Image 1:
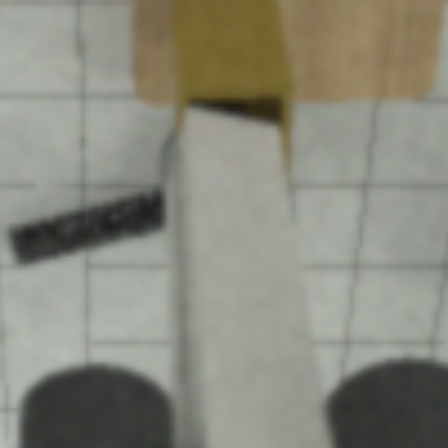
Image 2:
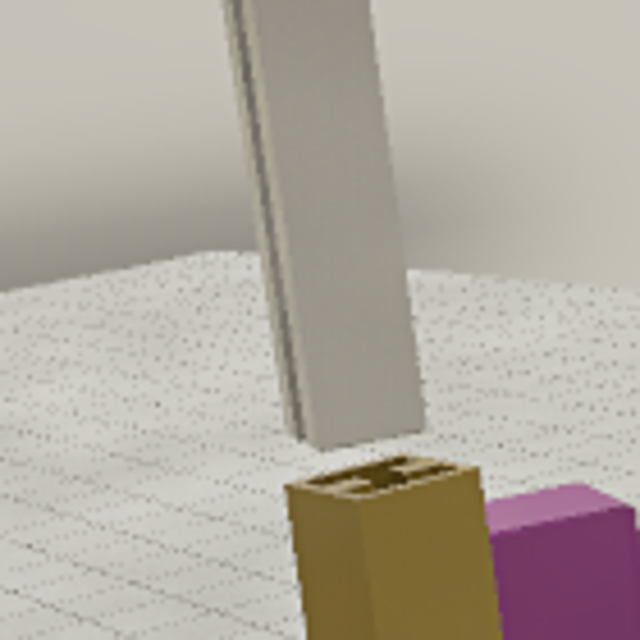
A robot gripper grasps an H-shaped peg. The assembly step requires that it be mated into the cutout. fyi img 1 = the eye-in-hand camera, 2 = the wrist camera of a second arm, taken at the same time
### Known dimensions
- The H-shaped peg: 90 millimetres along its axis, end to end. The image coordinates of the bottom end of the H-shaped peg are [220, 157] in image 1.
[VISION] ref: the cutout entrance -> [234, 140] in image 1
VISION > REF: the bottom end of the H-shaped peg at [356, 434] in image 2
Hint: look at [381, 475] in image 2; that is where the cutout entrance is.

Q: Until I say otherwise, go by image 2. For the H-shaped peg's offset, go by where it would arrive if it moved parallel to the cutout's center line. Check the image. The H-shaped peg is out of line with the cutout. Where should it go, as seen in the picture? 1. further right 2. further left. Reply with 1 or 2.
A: 1
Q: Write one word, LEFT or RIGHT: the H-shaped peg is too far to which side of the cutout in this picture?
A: LEFT
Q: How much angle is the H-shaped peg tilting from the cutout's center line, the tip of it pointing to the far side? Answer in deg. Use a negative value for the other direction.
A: 0.0
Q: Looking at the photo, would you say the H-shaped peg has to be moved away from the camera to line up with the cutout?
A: Yes
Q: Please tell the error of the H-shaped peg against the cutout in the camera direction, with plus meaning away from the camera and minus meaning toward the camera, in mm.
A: -0.9 mm
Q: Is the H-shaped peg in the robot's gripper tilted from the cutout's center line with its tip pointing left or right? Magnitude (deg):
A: 0.0°
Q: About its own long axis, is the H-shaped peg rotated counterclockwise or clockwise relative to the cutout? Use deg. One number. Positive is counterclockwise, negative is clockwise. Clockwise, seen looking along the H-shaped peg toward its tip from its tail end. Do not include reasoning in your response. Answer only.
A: -14.3
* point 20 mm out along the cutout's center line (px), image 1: [244, 223]
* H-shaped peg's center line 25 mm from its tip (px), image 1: [230, 267]
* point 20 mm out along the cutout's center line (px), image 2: [352, 272]
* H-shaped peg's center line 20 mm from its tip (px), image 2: [327, 229]
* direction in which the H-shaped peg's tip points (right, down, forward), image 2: [0.12, 0.97, 0.22]
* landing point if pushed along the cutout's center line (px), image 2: [363, 479]
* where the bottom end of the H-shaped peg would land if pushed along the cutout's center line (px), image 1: [218, 140]
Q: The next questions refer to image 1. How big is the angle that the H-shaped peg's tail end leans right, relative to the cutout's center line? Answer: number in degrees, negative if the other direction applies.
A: 0.0
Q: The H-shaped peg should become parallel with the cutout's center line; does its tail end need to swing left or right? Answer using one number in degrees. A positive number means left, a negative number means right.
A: 0.0
